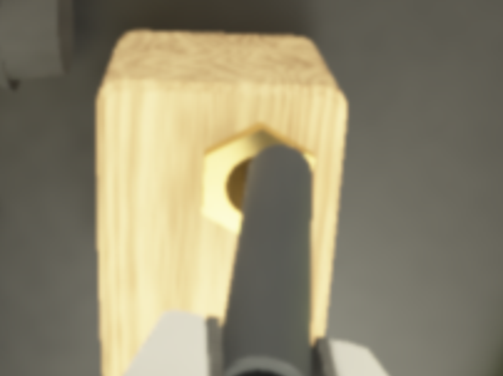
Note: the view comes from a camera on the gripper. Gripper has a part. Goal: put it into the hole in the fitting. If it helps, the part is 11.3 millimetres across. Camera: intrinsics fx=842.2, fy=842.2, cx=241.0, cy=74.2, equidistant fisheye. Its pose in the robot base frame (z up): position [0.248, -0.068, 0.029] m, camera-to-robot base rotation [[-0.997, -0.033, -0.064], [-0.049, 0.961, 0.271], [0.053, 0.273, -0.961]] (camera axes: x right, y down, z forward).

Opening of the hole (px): (258, 187)
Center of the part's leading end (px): (280, 174)
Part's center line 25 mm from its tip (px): (274, 249)
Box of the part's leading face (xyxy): [248, 144, 313, 203]
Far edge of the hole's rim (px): (265, 217)
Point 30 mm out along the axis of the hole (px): (272, 266)
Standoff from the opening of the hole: 8 mm
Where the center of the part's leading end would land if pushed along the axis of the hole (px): (276, 157)
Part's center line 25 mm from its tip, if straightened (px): (297, 240)
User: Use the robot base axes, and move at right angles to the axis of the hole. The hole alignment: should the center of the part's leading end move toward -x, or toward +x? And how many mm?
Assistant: 3 mm +x
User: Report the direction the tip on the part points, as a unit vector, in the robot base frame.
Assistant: [-0.13, -0.07, -0.99]
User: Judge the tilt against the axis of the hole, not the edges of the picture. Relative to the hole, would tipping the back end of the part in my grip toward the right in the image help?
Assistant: Yes
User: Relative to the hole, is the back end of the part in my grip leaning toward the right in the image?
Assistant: No
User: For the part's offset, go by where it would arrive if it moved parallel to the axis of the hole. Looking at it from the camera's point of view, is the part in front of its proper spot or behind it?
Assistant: front
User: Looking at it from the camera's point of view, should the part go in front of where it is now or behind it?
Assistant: behind
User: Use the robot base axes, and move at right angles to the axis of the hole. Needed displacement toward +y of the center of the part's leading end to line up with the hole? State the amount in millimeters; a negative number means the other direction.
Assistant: 6
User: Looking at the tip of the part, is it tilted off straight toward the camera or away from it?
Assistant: Toward
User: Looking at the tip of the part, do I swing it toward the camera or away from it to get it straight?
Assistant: Away
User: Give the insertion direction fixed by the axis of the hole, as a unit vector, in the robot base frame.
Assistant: [0.00, 0.00, -1.00]
